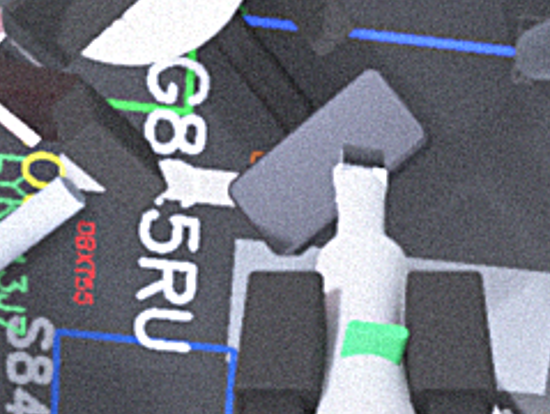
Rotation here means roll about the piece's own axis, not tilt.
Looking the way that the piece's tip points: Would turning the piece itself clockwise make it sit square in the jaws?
No
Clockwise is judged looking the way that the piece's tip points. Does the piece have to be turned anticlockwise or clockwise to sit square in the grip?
Anticlockwise
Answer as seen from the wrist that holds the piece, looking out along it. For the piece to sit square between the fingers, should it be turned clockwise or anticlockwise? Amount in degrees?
Anticlockwise, 11 deg
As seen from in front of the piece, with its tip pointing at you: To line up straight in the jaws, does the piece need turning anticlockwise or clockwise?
Clockwise
